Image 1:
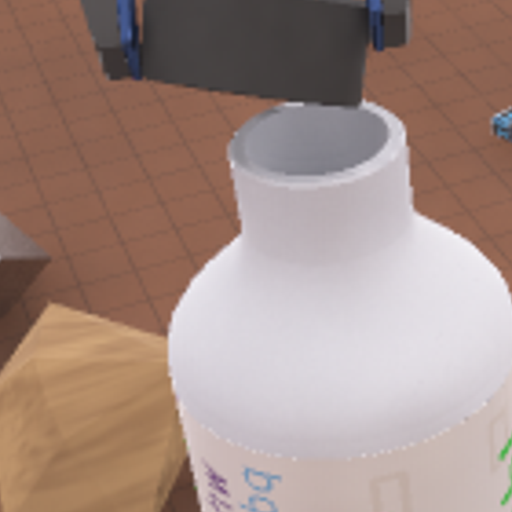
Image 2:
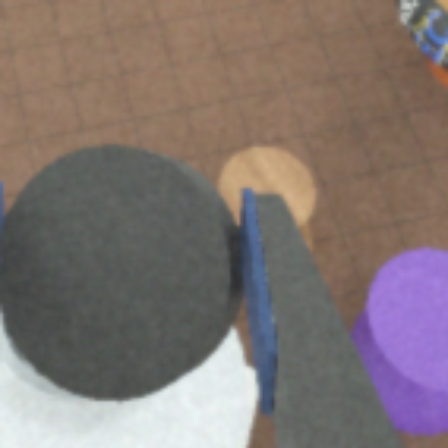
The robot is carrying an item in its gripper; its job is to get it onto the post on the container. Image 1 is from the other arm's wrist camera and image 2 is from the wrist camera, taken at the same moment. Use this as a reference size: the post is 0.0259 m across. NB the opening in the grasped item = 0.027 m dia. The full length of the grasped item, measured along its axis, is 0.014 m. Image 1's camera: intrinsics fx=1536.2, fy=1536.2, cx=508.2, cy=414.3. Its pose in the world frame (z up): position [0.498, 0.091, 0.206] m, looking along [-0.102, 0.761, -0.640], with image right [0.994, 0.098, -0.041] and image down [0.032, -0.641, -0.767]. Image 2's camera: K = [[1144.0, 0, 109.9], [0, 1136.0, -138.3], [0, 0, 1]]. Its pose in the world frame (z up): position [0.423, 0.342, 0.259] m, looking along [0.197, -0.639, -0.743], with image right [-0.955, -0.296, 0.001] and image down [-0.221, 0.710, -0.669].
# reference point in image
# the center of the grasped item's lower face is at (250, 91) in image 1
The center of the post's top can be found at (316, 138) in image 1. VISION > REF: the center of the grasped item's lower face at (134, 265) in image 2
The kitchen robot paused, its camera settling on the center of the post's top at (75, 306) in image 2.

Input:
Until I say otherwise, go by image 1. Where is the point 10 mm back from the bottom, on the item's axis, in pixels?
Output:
(257, 18)
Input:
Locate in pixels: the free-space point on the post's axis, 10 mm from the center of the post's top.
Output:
(308, 76)
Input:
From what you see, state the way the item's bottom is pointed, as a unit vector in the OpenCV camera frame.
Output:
[-0.14, 0.96, 0.22]
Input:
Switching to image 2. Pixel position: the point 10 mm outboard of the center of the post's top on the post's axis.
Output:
(73, 278)
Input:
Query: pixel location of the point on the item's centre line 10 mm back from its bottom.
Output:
(116, 267)
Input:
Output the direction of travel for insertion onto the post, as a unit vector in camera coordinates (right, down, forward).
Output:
[0.00, 0.67, 0.74]
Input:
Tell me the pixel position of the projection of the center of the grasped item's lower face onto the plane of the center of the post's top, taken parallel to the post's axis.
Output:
(133, 292)
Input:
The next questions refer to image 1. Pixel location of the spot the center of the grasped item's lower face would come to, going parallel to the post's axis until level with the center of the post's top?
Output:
(260, 152)
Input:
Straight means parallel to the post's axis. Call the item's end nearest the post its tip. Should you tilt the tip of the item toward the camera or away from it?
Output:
away
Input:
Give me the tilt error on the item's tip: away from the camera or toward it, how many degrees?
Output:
Toward the camera, 25°
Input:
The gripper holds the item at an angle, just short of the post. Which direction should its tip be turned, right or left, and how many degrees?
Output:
Right, 15 degrees
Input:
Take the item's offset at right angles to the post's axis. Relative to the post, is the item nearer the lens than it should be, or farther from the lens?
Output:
Nearer
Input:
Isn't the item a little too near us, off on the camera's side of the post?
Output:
Yes
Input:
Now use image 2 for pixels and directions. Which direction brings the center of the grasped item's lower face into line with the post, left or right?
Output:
left
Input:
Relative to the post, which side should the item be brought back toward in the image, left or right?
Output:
Left
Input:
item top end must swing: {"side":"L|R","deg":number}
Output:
{"side":"R","deg":15}
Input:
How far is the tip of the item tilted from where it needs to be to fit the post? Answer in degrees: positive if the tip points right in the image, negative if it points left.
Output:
+15°
